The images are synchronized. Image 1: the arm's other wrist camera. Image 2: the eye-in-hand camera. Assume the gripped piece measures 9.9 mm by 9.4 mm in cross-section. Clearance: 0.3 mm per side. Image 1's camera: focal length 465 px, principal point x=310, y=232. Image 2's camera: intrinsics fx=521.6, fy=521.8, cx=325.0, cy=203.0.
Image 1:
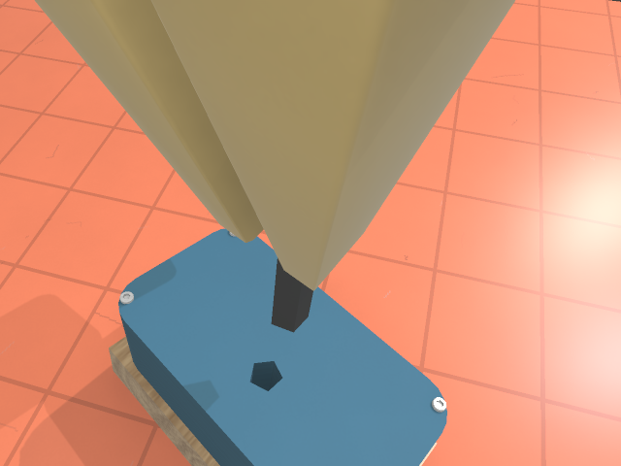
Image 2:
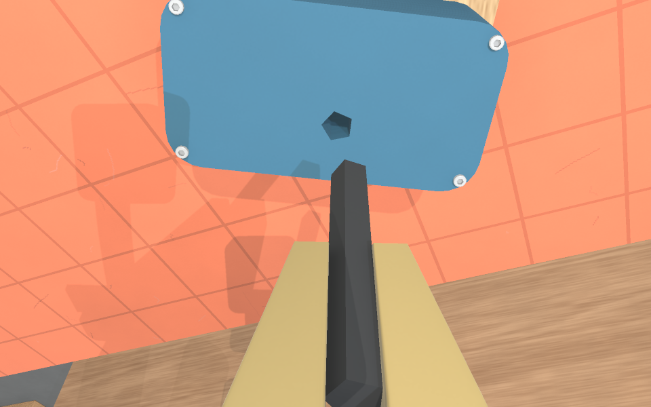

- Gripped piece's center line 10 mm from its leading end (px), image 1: x=291, y=293
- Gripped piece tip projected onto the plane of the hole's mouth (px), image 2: x=347, y=124
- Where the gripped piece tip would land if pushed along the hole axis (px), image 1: x=275, y=379
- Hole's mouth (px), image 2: x=337, y=126

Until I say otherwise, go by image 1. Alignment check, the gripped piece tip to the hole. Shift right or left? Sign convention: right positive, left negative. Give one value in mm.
-3.4

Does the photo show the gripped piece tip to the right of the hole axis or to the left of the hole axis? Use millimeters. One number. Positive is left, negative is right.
-3.4
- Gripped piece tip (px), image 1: x=288, y=315
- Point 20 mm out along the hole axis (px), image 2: x=337, y=151
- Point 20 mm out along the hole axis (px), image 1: x=270, y=343

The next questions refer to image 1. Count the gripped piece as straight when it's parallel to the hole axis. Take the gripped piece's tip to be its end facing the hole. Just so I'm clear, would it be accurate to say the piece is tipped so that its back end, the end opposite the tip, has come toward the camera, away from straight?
Yes

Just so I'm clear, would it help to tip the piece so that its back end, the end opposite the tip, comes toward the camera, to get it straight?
No
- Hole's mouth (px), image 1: x=265, y=374
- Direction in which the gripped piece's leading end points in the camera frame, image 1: [-0.11, 0.66, 0.74]

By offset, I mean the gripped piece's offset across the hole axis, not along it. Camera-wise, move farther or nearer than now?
Farther

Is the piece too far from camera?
No

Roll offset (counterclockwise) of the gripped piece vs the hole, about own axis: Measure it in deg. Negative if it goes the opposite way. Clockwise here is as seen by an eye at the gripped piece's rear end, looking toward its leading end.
5

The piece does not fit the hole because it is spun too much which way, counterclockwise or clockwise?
counterclockwise

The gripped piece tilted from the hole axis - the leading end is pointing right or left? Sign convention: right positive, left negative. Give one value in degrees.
2
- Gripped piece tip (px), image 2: x=349, y=175
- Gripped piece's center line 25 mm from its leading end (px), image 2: x=351, y=228

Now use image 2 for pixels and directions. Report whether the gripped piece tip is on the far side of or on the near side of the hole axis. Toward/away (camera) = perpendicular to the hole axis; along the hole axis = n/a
Near side

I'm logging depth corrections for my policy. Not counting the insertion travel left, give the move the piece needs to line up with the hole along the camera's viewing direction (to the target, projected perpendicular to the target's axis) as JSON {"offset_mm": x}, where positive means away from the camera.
{"offset_mm": 0.6}

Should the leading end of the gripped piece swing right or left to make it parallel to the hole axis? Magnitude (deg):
0°
